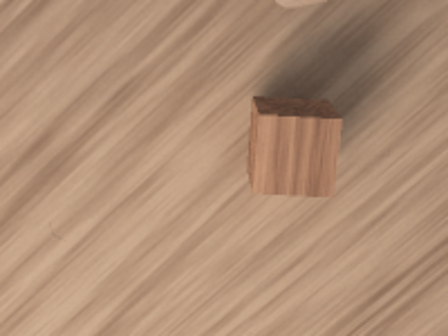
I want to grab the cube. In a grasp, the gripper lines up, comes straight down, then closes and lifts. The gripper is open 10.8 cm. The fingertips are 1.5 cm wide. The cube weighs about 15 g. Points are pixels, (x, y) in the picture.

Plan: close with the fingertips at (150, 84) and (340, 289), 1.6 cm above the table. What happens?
It slips out as the fingers close.
